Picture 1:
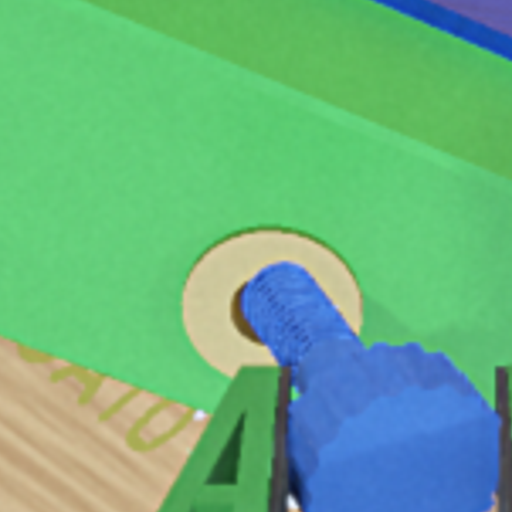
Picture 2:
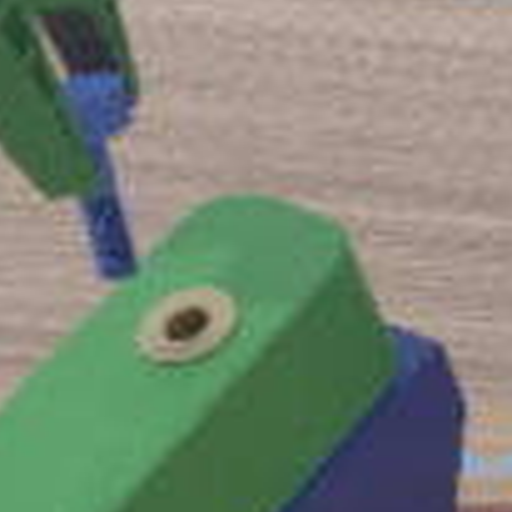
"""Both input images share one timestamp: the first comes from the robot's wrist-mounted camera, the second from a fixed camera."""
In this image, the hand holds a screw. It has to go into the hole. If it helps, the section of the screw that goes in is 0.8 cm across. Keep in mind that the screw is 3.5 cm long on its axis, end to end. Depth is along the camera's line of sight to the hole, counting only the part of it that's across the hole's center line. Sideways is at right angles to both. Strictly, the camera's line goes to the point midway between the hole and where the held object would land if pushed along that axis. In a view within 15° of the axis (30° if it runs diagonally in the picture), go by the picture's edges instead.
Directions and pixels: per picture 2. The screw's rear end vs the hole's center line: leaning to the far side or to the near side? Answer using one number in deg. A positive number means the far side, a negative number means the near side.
18

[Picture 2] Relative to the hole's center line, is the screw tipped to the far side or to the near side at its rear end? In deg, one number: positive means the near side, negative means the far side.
-18

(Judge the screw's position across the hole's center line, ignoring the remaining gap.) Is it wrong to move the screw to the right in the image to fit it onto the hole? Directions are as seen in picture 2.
No

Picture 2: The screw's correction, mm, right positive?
7 mm

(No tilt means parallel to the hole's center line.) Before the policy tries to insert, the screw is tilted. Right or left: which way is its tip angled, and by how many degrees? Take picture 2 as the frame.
Left, 11 degrees

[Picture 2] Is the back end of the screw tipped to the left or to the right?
right

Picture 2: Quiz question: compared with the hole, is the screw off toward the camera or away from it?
Away from it

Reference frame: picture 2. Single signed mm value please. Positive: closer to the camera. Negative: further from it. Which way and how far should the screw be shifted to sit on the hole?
7

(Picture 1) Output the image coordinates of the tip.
(278, 294)

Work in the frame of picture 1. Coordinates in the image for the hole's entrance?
(272, 311)

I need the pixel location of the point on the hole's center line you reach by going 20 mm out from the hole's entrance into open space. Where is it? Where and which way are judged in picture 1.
(262, 414)

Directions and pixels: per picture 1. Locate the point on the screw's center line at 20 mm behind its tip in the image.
(347, 393)

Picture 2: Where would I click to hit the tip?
(120, 273)

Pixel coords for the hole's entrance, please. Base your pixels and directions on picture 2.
(186, 324)

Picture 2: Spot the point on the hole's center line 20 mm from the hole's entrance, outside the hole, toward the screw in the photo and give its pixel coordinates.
(147, 246)

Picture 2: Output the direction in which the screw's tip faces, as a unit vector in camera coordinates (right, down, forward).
[0.18, 0.90, 0.41]

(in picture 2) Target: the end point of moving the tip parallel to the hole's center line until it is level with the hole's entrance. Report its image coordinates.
(144, 320)

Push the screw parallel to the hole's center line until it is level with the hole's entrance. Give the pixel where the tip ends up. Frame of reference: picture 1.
(283, 235)
